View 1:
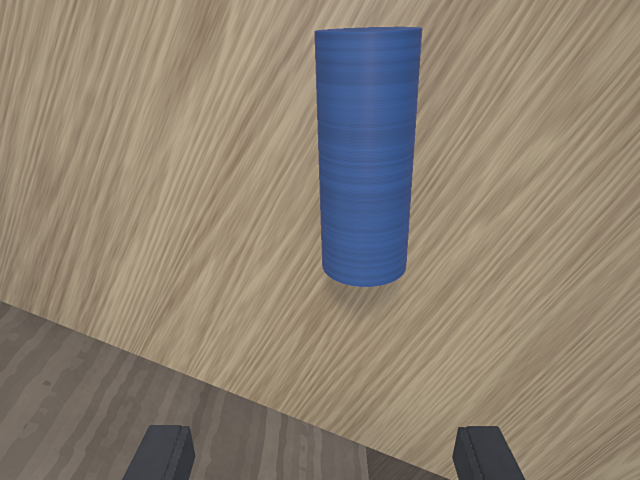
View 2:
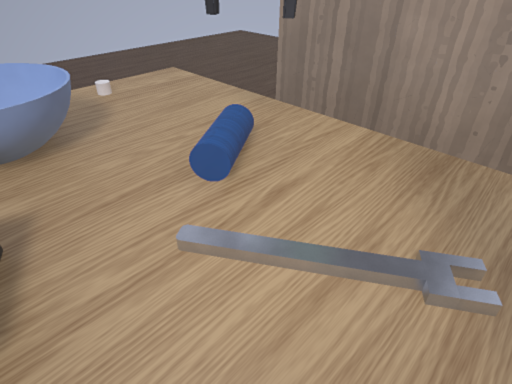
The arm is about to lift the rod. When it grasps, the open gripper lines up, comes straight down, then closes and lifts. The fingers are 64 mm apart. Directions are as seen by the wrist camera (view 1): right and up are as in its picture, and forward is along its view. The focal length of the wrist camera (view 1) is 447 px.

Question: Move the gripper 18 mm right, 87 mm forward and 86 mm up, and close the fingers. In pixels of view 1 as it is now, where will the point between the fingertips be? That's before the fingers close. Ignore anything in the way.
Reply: [361, 156]

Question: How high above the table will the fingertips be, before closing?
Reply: 18 mm

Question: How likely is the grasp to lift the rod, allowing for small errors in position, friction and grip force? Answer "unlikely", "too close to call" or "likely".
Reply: likely

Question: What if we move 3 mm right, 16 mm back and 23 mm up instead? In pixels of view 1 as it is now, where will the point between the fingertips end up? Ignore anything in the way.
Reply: [340, 364]

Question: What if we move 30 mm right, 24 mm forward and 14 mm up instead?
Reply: [423, 358]

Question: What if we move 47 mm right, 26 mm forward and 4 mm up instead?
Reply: [476, 391]

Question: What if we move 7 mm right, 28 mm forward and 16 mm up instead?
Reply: [345, 347]
